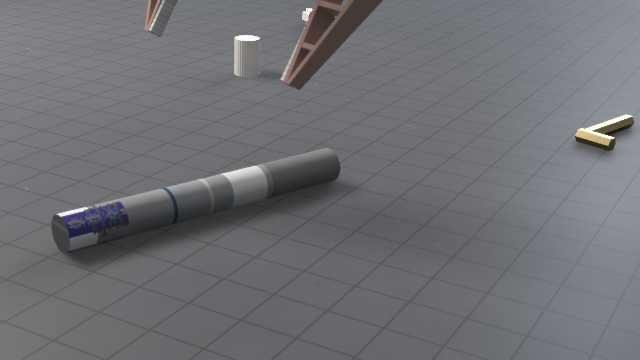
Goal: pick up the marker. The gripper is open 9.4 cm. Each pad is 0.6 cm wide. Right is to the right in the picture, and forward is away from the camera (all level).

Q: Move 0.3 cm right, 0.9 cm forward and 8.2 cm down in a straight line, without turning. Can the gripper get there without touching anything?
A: No.
